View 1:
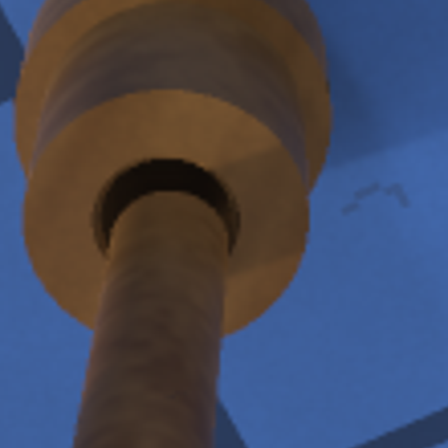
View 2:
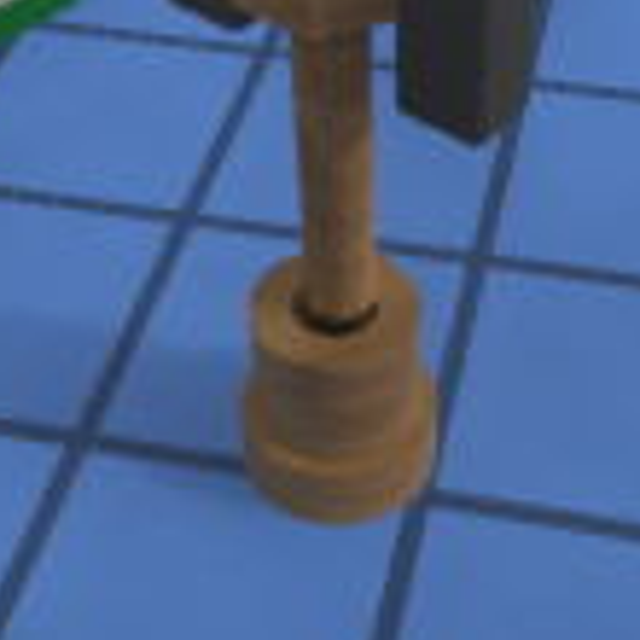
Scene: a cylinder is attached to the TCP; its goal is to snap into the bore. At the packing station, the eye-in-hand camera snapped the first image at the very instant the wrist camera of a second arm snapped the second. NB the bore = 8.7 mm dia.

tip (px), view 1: [169, 245]
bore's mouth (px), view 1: [166, 221]
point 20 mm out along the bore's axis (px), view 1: [155, 381]
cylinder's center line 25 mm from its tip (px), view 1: [143, 443]
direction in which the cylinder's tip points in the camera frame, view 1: [-0.02, -0.26, 0.96]
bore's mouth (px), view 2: [334, 305]
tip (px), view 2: [340, 293]
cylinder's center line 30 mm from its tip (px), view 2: [332, 73]
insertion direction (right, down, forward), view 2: [0.01, 0.72, 0.70]
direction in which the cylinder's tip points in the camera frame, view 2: [0.01, 0.69, 0.73]
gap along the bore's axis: 0.06 cm
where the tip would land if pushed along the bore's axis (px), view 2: [340, 297]
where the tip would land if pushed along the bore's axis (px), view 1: [170, 241]
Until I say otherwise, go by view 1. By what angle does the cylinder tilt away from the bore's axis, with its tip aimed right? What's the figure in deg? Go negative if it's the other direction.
2
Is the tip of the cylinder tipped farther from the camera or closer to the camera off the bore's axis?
farther
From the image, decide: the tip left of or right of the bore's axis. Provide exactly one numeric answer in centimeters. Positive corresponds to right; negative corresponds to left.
0.03
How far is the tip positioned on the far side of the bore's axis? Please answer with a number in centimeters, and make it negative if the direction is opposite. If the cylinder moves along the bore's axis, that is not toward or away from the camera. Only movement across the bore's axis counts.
0.14
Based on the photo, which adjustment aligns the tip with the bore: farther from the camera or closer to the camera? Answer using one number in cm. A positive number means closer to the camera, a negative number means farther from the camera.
0.14
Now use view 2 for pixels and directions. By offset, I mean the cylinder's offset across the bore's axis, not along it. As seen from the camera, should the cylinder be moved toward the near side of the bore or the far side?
near
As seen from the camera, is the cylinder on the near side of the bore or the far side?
far
